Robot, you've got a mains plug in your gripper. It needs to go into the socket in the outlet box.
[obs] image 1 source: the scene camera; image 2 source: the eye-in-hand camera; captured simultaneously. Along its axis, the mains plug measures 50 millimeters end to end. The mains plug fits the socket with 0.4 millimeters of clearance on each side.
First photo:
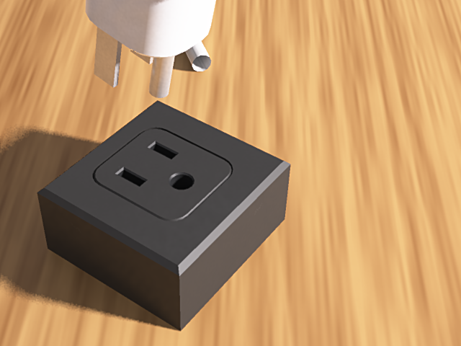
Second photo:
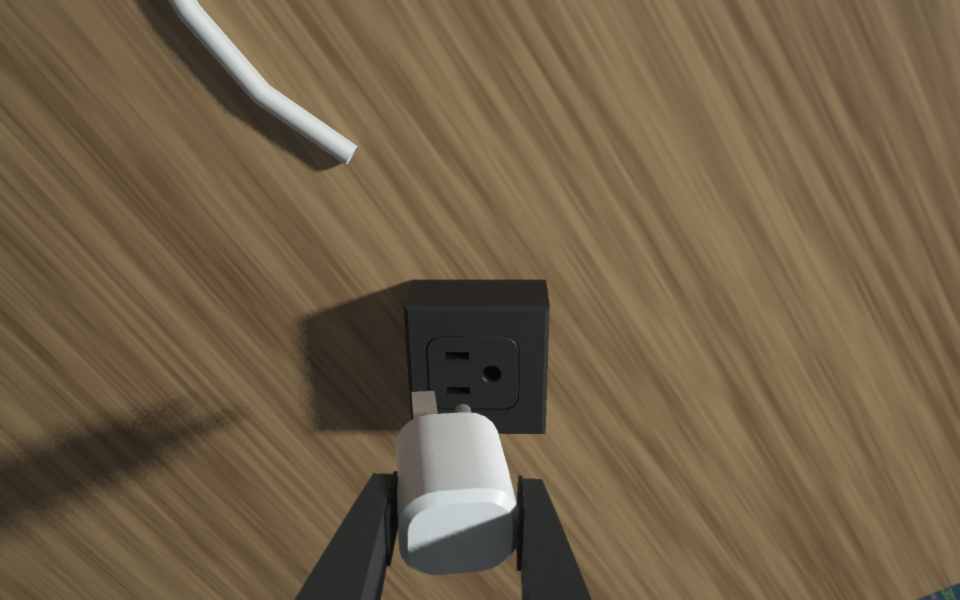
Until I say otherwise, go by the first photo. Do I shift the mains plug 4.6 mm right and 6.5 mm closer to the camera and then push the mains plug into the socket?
No. Tilt the mains plug's back end 8 degrees left and 6 degrees farther from the camera, pivoting on its tip. Then make that move, and slide it straight in.
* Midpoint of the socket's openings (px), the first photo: (163, 171)
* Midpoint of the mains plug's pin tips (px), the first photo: (139, 79)
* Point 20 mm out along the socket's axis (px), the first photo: (160, 109)
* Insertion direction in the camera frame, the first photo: [-0.03, 0.73, 0.68]
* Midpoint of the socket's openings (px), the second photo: (473, 374)
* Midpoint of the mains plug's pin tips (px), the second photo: (441, 411)
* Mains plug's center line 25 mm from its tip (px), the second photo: (449, 466)
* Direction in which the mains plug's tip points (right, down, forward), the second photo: [-0.14, -0.39, 0.91]
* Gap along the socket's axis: 23.9 mm
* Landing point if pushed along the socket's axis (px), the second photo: (448, 368)
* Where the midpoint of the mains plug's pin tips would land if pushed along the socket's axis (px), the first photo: (144, 155)
